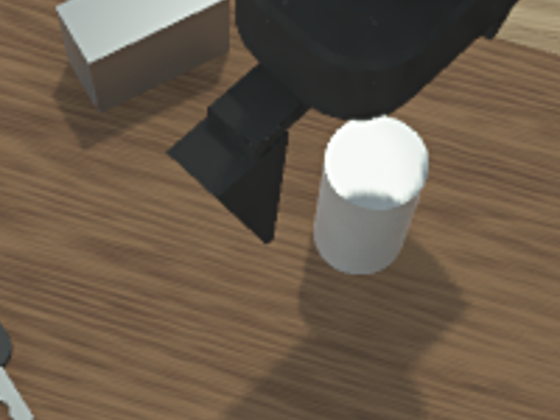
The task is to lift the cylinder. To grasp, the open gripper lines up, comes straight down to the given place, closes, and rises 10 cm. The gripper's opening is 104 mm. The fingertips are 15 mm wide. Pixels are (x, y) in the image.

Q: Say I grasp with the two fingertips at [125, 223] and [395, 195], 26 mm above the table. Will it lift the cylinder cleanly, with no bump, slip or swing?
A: No.
